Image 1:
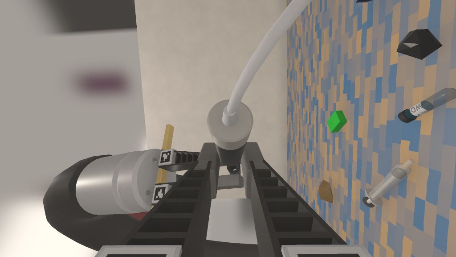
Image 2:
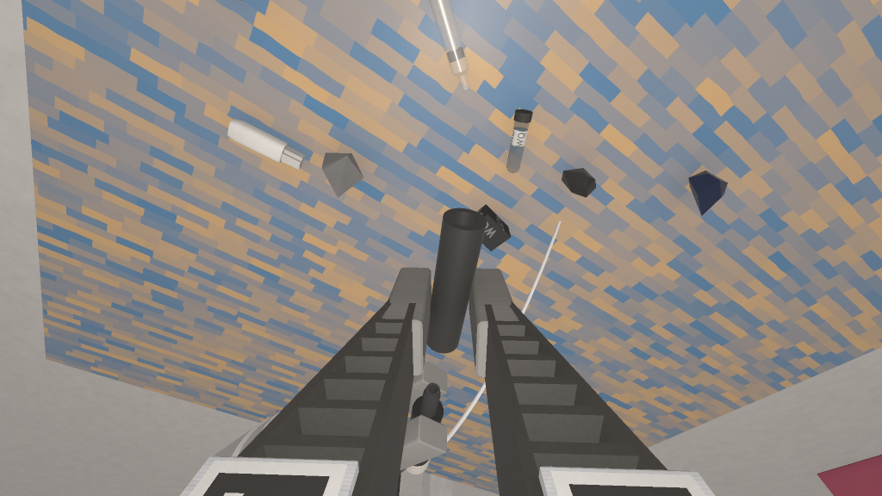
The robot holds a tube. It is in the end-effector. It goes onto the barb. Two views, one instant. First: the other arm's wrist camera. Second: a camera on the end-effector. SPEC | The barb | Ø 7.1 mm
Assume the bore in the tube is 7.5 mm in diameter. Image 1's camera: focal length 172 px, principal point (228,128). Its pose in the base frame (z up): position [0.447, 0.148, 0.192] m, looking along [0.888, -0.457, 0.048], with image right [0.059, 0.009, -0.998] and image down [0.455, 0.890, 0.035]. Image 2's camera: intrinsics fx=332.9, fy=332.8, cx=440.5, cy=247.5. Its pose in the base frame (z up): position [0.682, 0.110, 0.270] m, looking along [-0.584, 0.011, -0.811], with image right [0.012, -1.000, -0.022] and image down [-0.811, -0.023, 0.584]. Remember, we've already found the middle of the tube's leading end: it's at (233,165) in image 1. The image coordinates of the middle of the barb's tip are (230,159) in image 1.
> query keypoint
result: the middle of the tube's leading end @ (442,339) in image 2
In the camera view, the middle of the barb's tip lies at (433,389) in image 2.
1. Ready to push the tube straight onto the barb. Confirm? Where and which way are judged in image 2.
No. Tilt the tube's rear end 3° toward the viewer, pivoting on its leading end. Move the tube 1 mm to the right and 2 mm toward the viewer. Then slide it straight on.
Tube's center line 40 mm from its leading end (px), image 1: (235,171)
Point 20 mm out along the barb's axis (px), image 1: (230,163)
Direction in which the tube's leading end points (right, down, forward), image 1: [-0.08, -0.36, -0.93]
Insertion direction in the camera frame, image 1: [-0.02, -0.34, -0.94]
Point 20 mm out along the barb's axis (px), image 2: (440,360)
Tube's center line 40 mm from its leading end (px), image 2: (460,244)
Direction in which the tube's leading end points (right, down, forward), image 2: [-0.12, 0.82, 0.57]
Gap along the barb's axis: 29 mm
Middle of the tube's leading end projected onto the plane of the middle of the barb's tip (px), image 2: (431,383)
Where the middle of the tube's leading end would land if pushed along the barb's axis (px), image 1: (233,160)
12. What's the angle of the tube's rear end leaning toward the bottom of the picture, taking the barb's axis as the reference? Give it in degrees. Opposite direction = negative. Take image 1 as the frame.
1
